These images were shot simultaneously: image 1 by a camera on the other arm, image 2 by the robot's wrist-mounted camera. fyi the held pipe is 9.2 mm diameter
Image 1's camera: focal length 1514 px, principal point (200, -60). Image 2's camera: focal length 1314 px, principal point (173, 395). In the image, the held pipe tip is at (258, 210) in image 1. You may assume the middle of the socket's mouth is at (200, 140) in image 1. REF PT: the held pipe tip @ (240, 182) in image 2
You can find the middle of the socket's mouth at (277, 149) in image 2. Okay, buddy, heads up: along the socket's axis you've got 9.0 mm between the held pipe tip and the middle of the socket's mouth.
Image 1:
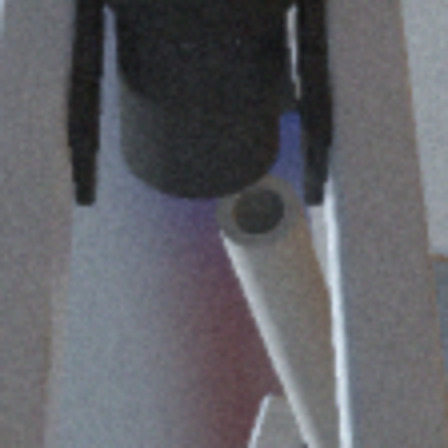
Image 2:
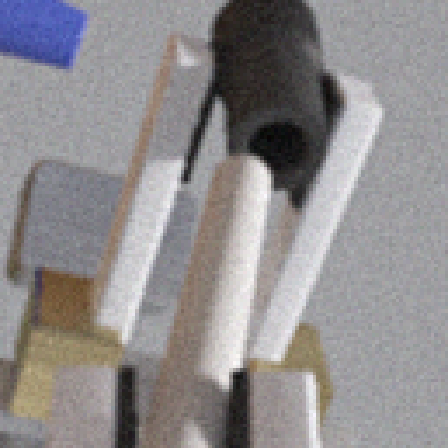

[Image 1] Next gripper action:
Swing the held pipe's tail end 12 degrees left and 12 degrees to the near side, pivoting on its tip. Move the held pipe 6.3 mm left and 1.5 mm to the far side. Then push it straight in.
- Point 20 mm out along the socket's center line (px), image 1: (200, 265)
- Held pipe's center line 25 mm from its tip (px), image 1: (295, 314)
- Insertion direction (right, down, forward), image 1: [0.00, -0.79, -0.61]
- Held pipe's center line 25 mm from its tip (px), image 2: (226, 249)
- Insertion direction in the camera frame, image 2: [-0.02, -0.72, 0.70]
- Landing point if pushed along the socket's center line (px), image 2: (238, 148)
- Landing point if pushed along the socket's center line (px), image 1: (260, 151)
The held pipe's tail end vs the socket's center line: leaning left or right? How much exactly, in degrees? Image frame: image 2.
Left, 6 degrees
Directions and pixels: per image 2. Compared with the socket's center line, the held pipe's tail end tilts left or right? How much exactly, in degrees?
Left, 6 degrees
